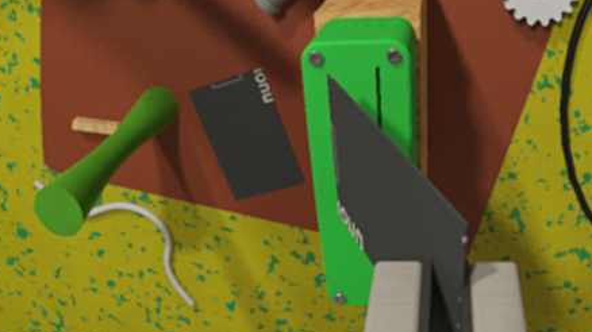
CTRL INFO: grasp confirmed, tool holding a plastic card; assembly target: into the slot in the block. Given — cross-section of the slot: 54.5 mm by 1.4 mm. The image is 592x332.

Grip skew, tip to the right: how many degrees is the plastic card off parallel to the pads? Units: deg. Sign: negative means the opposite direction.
-28
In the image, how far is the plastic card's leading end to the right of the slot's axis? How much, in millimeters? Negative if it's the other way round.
-14.8
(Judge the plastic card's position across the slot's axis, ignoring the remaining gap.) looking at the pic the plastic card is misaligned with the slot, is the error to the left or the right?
to the left
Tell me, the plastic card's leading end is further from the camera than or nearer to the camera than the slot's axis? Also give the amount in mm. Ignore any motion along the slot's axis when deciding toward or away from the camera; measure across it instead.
Nearer, 2.8 mm
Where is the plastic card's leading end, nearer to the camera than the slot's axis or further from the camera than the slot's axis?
Nearer
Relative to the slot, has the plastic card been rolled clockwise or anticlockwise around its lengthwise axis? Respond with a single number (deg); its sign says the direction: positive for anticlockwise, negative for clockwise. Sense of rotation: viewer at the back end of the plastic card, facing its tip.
0
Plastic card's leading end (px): (333, 147)
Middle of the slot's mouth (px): (380, 137)
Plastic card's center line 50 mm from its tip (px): (395, 230)
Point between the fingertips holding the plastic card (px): (446, 282)
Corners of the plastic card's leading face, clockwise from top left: (326, 77), (329, 76), (340, 209), (338, 209)
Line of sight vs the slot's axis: 24°
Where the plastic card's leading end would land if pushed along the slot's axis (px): (343, 119)
